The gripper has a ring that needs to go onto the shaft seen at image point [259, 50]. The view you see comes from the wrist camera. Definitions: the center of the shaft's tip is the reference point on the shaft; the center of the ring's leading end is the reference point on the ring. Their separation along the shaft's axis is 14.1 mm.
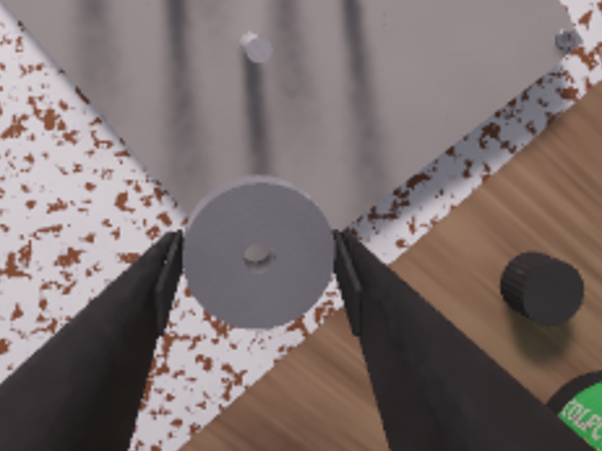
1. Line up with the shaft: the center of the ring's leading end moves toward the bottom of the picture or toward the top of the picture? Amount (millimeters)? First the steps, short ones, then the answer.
Leading end at [255, 247], shaft at [259, 50]
Gap along the axis ≈ 14.1 mm
Pushed straight on, it lands at [253, 230]
Its miss has a component of 179.9 px toward the bottom of the picture
Scale that way ≈ 4.04 px/mm
Offset = 179.9 / 4.04 = 44.5 mm
So: up, 44.5 mm
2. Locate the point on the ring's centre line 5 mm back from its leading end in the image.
[258, 253]
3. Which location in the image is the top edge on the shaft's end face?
[259, 36]
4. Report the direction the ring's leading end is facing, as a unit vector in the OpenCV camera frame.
[-0.11, -0.24, 0.97]
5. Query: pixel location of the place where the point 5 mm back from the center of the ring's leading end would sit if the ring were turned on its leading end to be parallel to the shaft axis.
[256, 253]
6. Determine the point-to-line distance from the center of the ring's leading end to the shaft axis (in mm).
44.6 mm
